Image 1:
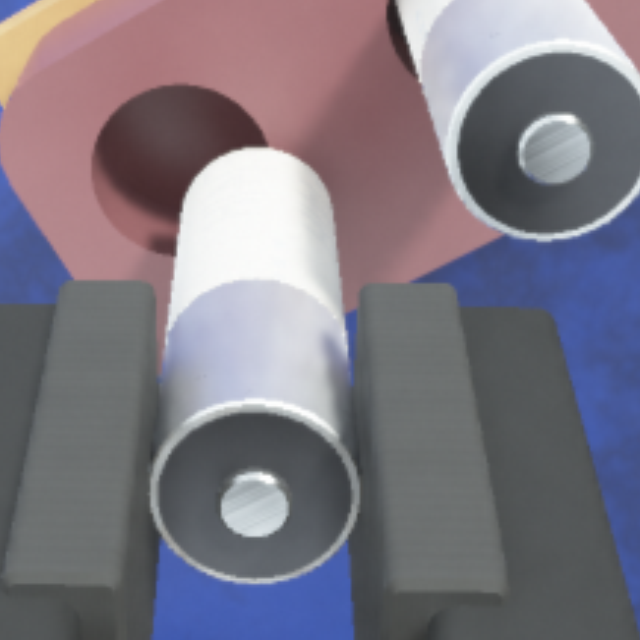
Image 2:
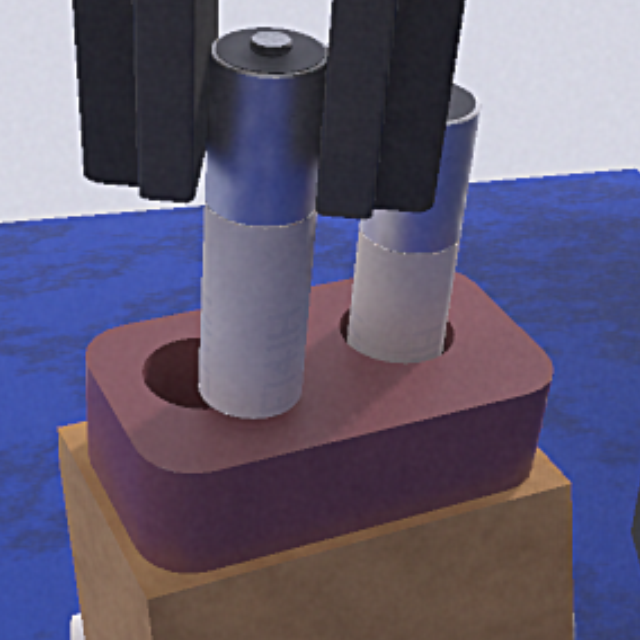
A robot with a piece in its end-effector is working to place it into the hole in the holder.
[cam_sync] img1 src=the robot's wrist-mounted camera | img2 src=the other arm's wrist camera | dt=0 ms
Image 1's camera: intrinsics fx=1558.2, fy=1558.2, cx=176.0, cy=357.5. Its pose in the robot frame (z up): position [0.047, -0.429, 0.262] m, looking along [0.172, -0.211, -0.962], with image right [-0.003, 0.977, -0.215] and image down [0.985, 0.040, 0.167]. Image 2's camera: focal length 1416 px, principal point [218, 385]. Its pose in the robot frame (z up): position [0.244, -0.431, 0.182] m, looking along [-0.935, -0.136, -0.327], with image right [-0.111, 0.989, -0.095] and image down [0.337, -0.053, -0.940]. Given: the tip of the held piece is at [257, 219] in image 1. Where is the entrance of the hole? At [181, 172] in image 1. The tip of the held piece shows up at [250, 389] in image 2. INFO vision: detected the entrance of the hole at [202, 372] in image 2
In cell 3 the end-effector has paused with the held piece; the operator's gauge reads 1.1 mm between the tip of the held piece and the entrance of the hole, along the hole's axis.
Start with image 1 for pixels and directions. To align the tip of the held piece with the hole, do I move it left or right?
Left

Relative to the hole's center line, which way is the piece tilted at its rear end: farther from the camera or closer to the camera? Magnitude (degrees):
0°
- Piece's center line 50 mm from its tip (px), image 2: [270, 49]
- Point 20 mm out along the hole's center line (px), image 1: [170, 255]
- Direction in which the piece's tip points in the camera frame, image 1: [0.05, -0.45, 0.89]
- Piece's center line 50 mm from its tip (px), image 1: [254, 498]
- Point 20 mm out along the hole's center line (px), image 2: [206, 251]
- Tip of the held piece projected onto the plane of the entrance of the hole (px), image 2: [249, 395]
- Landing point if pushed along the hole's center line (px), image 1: [257, 214]

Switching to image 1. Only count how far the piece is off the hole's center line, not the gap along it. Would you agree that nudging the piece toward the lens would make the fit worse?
No

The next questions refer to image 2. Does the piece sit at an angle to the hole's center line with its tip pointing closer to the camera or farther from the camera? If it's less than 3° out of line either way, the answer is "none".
none
